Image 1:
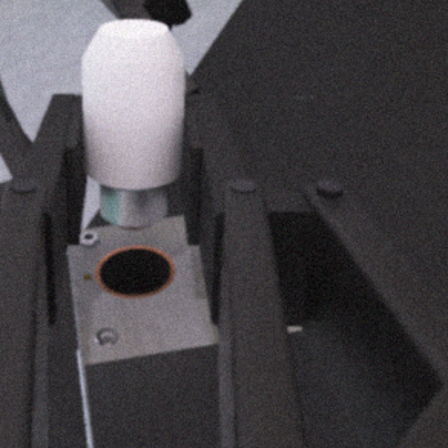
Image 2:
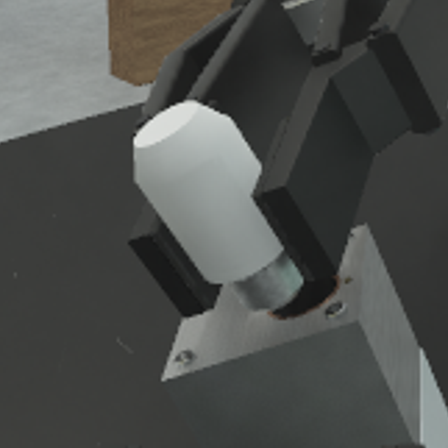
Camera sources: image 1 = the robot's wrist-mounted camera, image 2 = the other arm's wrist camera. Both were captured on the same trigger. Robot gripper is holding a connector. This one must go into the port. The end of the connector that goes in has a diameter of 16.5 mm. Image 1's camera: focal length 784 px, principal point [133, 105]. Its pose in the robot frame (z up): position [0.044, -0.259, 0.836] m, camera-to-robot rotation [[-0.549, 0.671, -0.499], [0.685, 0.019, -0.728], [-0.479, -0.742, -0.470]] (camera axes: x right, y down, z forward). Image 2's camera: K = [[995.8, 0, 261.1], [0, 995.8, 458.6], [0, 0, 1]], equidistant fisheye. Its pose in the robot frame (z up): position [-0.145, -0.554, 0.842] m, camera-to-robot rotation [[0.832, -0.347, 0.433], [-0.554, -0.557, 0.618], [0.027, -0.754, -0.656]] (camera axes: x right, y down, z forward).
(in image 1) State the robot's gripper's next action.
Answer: Swing the connector's back end 3.2° to the left and 6.6° nearer to the camera, pivoting on its tip. Move the connector 10.5 mm nearer to the camera. Then guide it straight in.
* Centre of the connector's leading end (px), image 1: [133, 218]
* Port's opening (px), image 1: [135, 271]
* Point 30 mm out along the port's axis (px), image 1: [128, 164]
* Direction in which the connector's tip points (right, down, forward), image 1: [0.00, 0.93, 0.36]
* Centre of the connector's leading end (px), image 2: [278, 293]
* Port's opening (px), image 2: [303, 294]
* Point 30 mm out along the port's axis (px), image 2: [250, 187]
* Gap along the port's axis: 7.7 mm
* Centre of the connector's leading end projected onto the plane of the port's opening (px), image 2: [292, 320]
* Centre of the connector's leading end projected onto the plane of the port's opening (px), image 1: [135, 243]
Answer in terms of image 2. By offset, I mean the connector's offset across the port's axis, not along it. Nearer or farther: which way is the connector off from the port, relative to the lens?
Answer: Nearer
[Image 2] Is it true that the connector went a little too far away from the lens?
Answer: No
